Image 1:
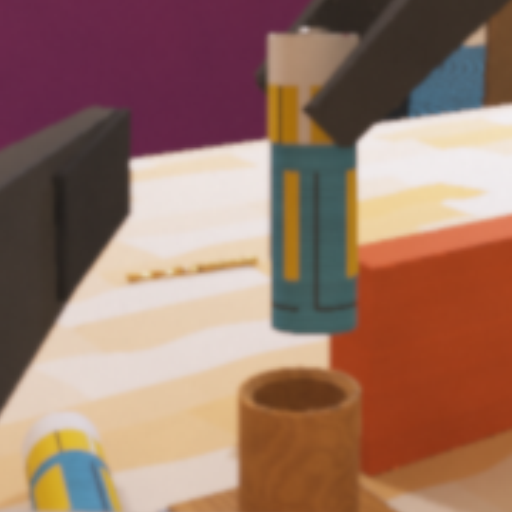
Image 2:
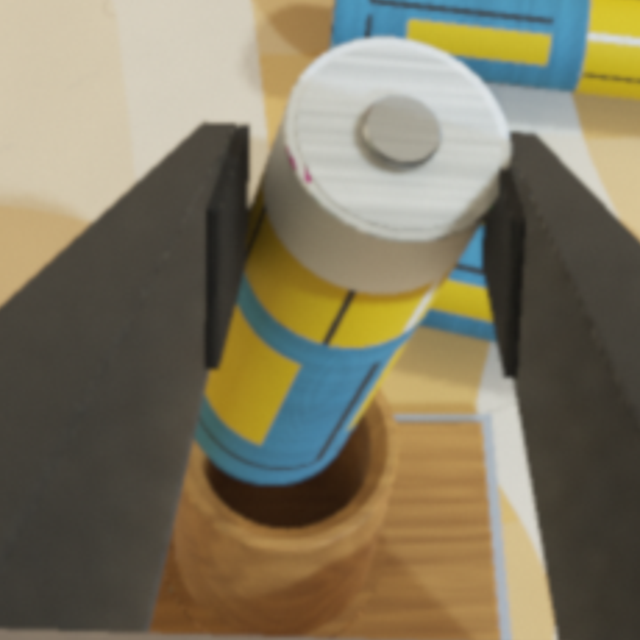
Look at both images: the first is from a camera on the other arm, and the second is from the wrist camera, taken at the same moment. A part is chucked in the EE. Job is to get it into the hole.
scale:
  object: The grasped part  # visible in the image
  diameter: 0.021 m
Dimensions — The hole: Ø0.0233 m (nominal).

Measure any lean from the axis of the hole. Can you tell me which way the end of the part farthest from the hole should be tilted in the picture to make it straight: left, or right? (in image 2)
Left
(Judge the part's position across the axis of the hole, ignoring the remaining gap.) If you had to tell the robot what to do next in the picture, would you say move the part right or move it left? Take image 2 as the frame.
I'd say move it right.
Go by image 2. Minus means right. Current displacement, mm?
2.9 mm
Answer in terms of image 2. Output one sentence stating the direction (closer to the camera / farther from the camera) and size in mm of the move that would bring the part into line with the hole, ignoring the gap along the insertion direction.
Move it 2.4 mm farther from the camera.
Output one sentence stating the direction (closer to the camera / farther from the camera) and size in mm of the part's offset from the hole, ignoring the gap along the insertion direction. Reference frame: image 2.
The part is 2.4 mm closer to the camera.
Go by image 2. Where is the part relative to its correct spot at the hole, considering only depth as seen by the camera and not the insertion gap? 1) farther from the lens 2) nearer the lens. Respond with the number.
2
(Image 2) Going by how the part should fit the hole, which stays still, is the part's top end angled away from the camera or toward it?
The top end is angled 2.9 degrees toward the camera.
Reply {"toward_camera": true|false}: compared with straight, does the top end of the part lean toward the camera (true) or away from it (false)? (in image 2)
{"toward_camera": true}
